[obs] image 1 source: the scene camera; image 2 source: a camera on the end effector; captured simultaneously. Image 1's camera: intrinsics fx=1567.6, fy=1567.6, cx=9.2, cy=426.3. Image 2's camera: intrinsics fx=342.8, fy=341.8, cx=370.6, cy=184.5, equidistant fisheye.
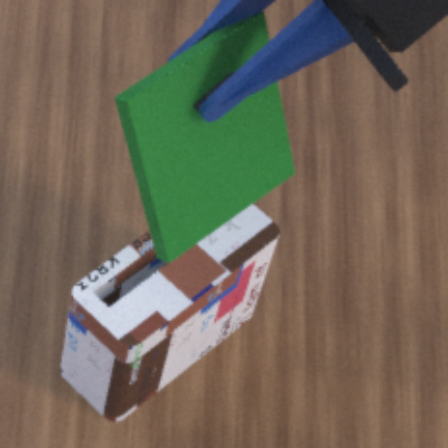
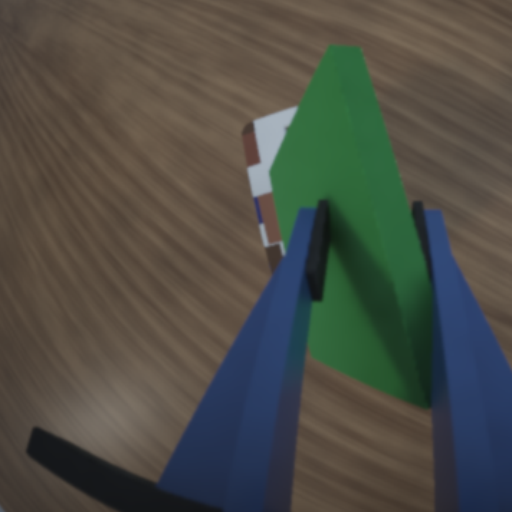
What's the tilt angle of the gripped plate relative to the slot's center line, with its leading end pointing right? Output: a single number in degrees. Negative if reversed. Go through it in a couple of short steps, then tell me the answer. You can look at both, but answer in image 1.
Leading end at (227, 215)
50 mm back along its center line: (201, 101)
If it were straight, that would be at (251, 130)
The difference has a component of 55.8 px left
At about 2.8 px/mm, that's 55.8 / 2.8 = 19.9 mm
Its rear end leans asin(19.9 / 50) = 23° that way, so its leading end points right
Final answer: 23

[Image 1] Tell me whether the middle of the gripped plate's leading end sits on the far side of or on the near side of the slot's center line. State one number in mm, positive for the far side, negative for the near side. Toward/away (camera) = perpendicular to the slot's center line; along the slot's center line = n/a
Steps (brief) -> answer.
Image 1: leading end at (227, 215), slot at (165, 250)
Image 2: leading end at (296, 261), slot at (313, 201)
Let g be the gap along the axis, d the offset away from image 1's camera, and s the offset to the right in image 1
s ≈ 19.5 mm
In image 1 it looks 18.1 mm out along the axis: 0.59 g + 0.8 d - 0.02 s = 18.1
In image 2 it looks -8.4 mm out along the axis: 0.27 g - 0.96 d + 0.04 s = -8.4
Solving: g = 13.3 mm, d = 13.3 mm
Final answer: 13.3

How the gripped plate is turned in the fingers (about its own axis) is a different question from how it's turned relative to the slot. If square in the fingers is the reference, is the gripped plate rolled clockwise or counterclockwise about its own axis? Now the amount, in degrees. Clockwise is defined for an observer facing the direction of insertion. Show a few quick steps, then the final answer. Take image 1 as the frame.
Across its leading end, its midline runs from (163, 261) to (289, 171)
Square in the fingers, that would run from (148, 251) to (305, 180)
So it's rolled about 17° counterclockwise
Final answer: counterclockwise, 17°

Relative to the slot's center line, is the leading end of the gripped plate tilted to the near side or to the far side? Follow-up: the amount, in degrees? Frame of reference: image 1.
near side, 17°

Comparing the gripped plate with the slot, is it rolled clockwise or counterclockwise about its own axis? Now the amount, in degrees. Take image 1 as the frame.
clockwise, 2°
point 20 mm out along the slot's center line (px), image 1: (172, 219)
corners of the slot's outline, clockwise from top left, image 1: (92, 291), (219, 197), (236, 211), (109, 306)
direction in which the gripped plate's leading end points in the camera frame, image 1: [0.27, 0.75, 0.61]
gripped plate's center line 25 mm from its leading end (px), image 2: (316, 251)
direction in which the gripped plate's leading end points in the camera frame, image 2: [-0.42, 0.32, 0.85]
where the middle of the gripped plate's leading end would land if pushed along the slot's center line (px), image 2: (305, 261)
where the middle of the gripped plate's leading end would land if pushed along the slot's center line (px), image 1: (221, 236)

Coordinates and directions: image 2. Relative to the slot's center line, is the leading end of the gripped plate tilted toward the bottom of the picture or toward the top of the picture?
down

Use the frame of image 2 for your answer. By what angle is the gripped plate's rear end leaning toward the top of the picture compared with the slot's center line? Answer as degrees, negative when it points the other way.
7

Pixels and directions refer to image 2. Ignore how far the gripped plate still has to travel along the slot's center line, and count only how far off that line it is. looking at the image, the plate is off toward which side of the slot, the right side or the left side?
the left side

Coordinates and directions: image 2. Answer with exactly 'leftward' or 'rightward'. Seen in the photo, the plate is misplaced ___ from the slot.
leftward
